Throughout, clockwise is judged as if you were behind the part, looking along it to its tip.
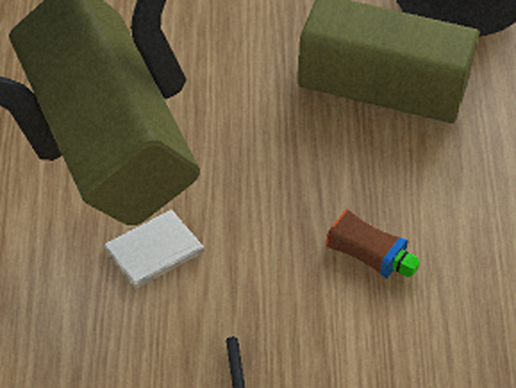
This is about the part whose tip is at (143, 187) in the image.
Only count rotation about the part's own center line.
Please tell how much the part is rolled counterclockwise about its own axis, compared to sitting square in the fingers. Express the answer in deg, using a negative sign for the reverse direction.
-17
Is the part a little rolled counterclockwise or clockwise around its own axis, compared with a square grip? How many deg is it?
17 degrees clockwise
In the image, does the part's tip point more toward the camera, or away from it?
Toward
